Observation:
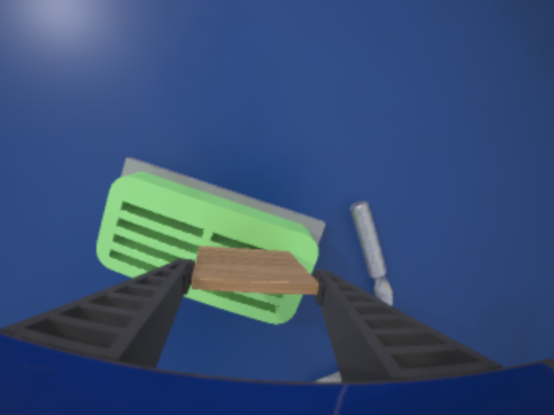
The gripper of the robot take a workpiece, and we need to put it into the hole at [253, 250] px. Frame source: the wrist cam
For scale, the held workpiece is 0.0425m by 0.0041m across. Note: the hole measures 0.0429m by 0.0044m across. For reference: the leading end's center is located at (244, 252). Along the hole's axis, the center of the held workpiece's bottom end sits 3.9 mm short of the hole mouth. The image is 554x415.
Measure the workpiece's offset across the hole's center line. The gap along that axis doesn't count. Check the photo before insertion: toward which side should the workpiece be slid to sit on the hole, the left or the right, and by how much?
The right, 4.6 mm

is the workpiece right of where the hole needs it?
no

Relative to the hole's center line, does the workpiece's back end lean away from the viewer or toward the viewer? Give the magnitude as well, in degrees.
5 deg toward

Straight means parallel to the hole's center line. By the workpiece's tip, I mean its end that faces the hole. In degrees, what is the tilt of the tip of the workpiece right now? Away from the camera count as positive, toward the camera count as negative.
+5°

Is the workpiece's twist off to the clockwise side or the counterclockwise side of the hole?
counterclockwise

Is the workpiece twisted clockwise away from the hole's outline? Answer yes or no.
No

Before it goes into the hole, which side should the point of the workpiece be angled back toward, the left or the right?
It should be angled back toward the right.

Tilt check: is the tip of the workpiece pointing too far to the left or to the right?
left
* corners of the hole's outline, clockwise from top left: (212, 232), (297, 259), (294, 267), (210, 240)
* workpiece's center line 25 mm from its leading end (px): (248, 265)
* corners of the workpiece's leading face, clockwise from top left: (199, 245), (288, 250), (288, 259), (198, 253)
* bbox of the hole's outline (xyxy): [210, 232, 297, 267]
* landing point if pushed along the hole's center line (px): (244, 250)
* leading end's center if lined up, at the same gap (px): (253, 253)
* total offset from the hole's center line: 4.6 mm
